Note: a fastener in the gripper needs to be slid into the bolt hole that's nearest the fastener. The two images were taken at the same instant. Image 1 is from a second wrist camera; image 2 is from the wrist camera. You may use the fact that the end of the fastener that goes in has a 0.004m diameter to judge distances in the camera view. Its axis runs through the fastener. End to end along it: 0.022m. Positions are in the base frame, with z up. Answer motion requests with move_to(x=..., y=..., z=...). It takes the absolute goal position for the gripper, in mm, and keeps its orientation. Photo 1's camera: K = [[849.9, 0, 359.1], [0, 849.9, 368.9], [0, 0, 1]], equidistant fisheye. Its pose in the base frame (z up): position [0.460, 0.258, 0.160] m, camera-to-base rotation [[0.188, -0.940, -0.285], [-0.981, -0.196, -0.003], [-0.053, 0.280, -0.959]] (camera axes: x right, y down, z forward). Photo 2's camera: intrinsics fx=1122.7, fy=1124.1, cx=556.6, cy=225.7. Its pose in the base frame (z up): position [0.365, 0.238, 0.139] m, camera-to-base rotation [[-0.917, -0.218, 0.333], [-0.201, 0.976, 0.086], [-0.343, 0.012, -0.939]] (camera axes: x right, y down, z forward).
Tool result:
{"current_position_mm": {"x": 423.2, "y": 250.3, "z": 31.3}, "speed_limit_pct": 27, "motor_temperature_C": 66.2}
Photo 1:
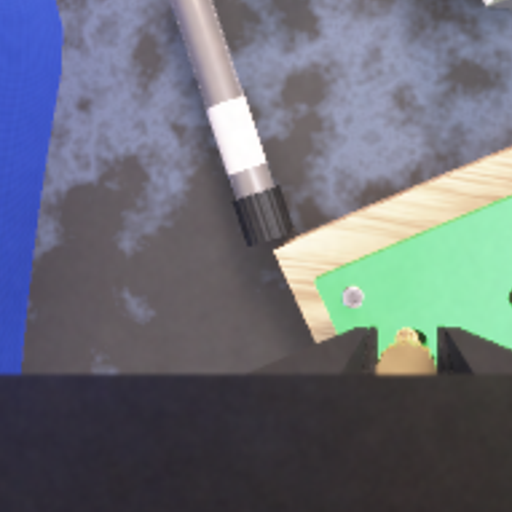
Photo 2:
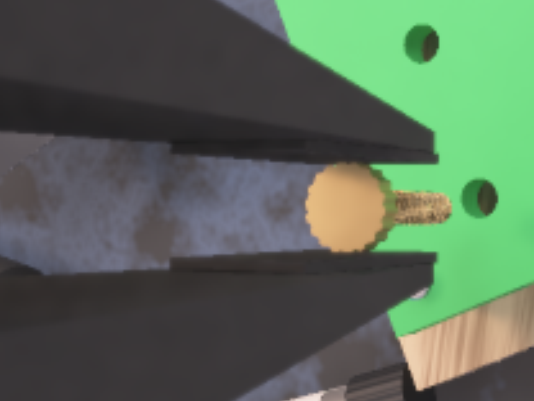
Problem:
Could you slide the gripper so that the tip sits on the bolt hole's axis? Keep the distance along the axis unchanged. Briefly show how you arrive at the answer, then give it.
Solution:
Now at {"x": 423.2, "y": 250.3, "z": 31.3}
Move by {"x": -2.1, "y": -1.8, "z": 0.0}
x: 423.2 - 2.1 = 421.1
y: 250.3 - 1.8 = 248.5
z: 31.3 + 0.0 = 31.3
Answer: move_to(x=421.1, y=248.5, z=31.3)
